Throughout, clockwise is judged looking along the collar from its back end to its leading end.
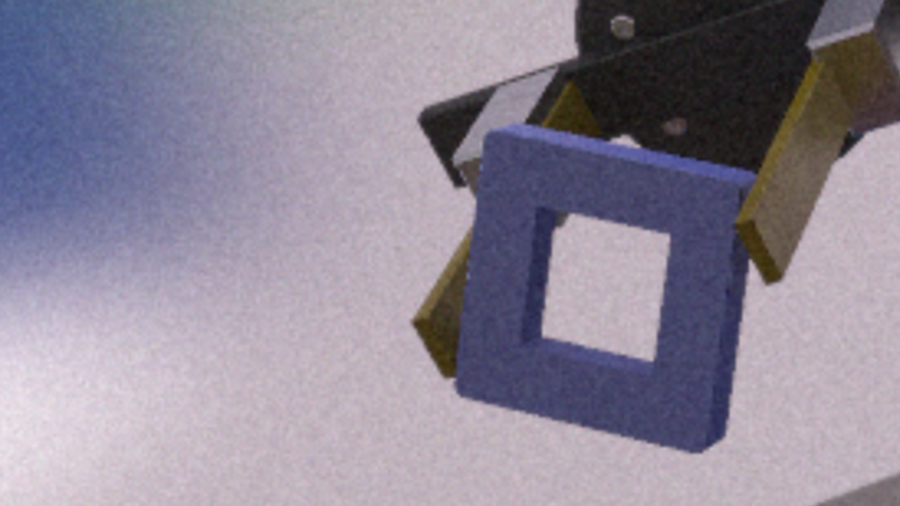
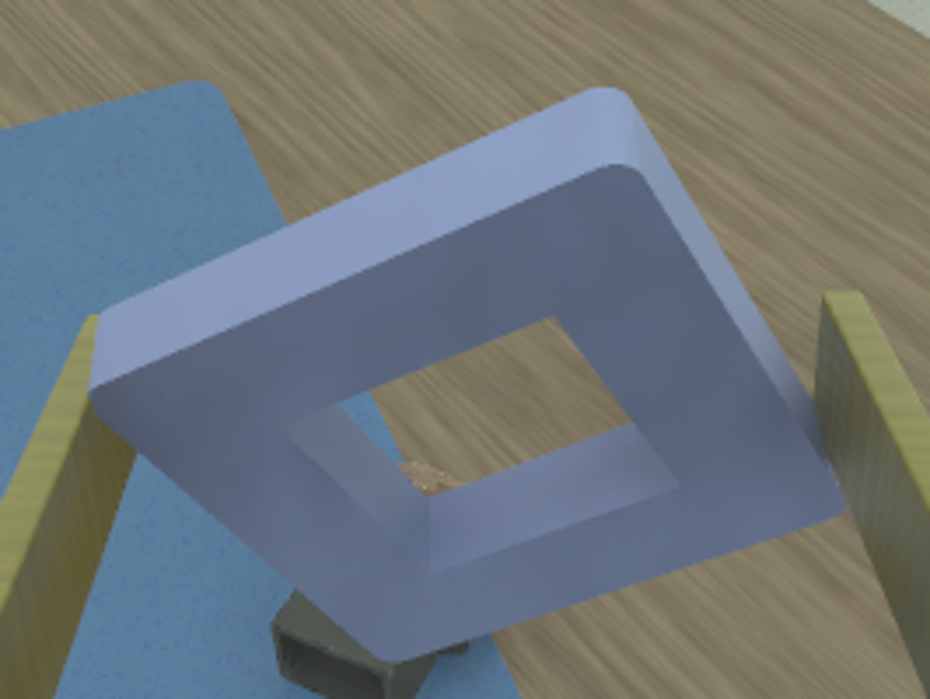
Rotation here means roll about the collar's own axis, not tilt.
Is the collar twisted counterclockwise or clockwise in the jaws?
counterclockwise
